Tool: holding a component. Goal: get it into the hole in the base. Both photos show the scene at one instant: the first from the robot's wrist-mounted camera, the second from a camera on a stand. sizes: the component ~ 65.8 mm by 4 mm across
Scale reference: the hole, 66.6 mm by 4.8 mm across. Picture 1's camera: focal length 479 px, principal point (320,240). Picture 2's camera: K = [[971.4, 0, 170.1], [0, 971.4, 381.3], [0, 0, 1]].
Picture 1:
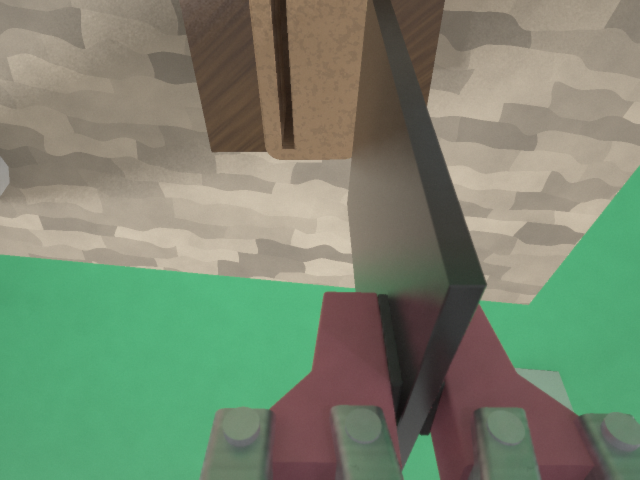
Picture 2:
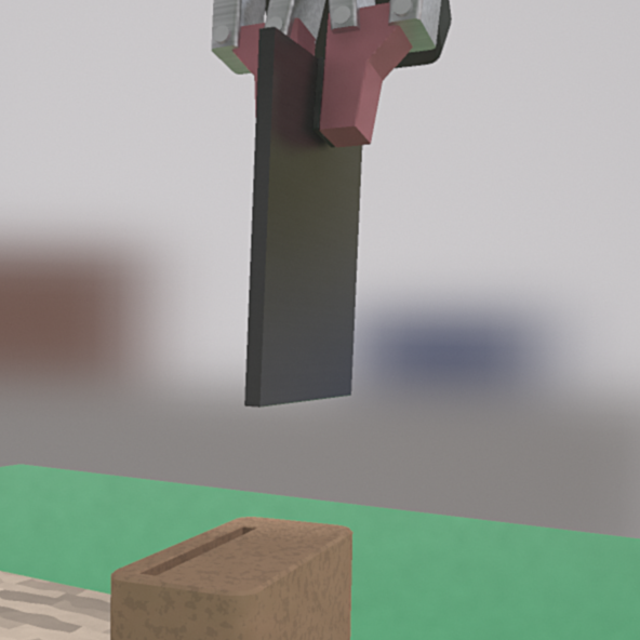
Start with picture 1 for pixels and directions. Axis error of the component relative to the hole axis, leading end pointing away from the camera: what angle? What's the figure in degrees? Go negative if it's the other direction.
0
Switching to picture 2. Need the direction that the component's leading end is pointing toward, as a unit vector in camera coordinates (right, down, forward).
[-0.03, 1.00, 0.05]
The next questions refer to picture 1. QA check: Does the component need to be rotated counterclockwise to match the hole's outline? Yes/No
Yes
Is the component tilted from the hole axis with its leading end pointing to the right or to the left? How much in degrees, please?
1° left
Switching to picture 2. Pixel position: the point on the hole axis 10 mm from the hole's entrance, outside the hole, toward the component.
(204,510)
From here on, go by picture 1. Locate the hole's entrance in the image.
(282,70)
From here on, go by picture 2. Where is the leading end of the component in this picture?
(303,400)
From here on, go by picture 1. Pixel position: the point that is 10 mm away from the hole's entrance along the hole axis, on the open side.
(281,84)
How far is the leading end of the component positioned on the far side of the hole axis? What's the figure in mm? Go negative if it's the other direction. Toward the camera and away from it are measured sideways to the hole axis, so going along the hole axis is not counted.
-7.5
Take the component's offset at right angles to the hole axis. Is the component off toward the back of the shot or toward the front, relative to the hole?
Toward the front
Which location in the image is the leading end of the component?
(363,114)
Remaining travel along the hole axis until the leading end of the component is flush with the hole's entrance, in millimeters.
40.2 mm
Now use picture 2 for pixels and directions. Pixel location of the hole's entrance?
(204,547)
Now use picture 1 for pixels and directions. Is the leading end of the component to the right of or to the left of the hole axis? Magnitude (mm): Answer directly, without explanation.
24.7 mm right
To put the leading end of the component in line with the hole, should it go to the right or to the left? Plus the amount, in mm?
24.7 mm left
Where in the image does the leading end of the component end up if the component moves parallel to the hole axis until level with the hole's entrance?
(355,49)
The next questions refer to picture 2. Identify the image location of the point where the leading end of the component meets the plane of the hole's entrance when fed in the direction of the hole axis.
(300,552)
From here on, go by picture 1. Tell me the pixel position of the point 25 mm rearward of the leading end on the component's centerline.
(372,170)
